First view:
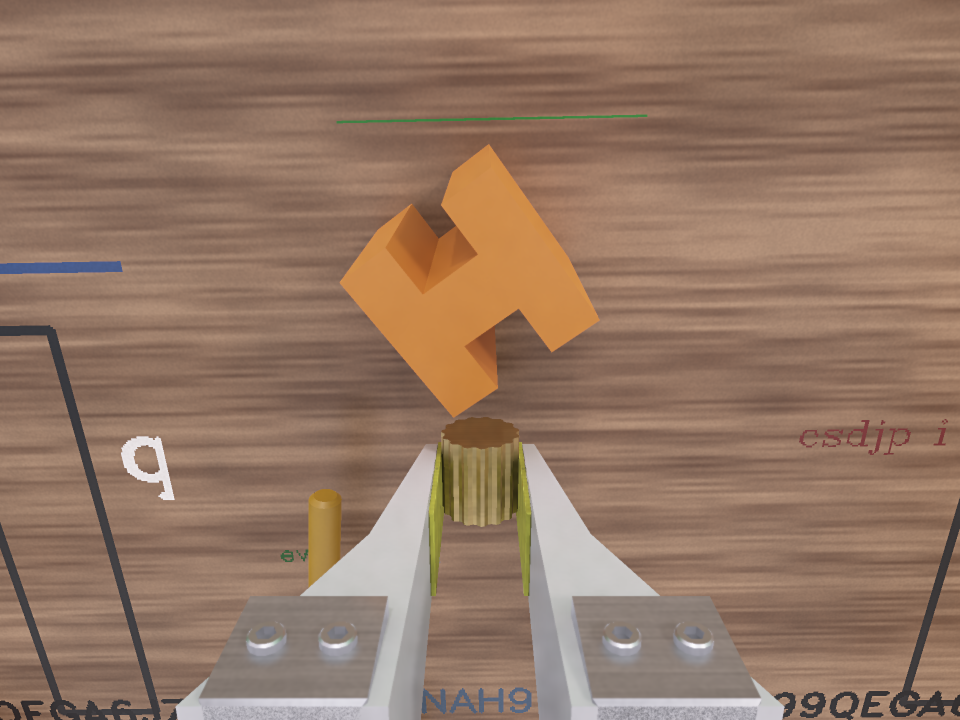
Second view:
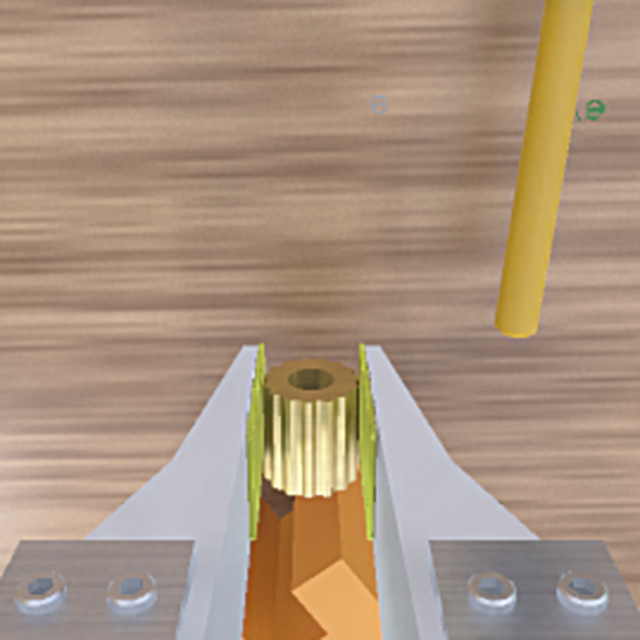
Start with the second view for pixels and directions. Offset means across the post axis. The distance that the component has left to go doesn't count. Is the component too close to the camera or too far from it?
Too close

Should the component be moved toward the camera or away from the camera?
away from the camera

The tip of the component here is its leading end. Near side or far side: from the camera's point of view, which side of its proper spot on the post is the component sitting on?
Near side

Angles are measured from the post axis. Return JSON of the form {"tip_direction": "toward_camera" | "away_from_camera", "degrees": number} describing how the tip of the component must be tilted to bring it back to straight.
{"tip_direction": "away_from_camera", "degrees": 5}

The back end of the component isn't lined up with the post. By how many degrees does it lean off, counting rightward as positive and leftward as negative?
+5°

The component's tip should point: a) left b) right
b

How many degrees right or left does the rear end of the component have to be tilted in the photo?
5° left.

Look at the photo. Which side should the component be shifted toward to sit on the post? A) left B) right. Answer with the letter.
B
